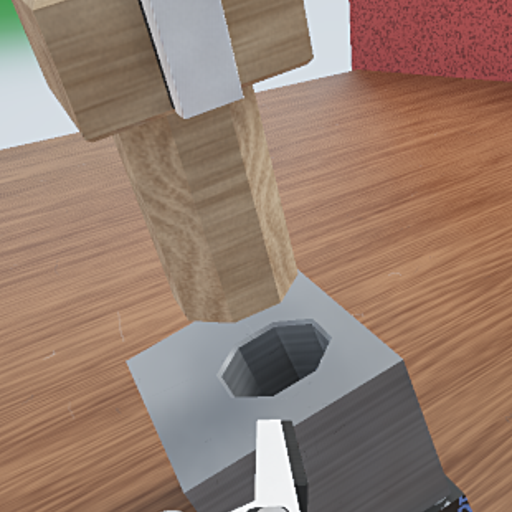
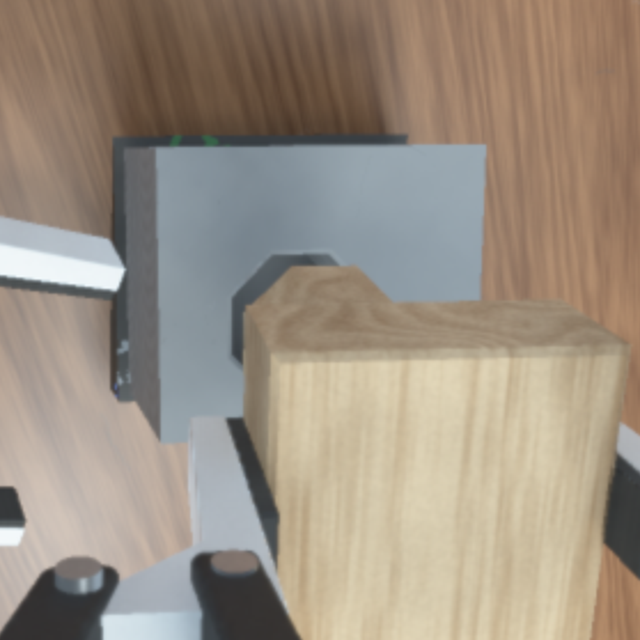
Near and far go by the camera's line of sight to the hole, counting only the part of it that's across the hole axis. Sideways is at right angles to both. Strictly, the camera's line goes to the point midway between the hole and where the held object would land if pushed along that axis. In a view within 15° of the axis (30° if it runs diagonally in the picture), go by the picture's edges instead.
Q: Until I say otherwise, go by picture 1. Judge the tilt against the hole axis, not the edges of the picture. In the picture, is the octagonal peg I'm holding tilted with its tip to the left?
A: Yes
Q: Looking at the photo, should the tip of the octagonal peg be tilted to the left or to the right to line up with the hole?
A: To the right.
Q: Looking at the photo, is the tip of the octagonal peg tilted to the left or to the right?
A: To the left.
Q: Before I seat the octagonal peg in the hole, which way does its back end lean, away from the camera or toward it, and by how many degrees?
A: Toward the camera, by 4 degrees.
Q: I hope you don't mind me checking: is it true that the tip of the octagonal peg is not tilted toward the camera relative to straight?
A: Yes
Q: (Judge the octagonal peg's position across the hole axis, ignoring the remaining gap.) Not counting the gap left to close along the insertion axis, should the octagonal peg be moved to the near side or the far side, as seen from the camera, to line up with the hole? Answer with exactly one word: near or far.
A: far
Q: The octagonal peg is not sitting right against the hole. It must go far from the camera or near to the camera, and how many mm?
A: Far from the camera, by 3.7 mm.
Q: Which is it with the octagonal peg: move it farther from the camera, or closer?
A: Move it farther from the camera, 3.7 mm.
